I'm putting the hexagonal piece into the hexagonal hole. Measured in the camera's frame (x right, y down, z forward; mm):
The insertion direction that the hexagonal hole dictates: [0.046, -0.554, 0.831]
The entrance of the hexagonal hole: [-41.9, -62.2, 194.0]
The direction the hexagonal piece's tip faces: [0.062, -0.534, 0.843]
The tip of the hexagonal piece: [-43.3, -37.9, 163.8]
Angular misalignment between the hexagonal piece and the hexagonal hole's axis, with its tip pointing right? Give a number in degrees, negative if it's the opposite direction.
1
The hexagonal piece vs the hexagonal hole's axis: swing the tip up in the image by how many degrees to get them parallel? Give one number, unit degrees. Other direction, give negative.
1
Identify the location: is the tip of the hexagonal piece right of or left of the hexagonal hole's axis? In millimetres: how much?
0 mm
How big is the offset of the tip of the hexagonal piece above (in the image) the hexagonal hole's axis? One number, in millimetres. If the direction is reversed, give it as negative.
-3
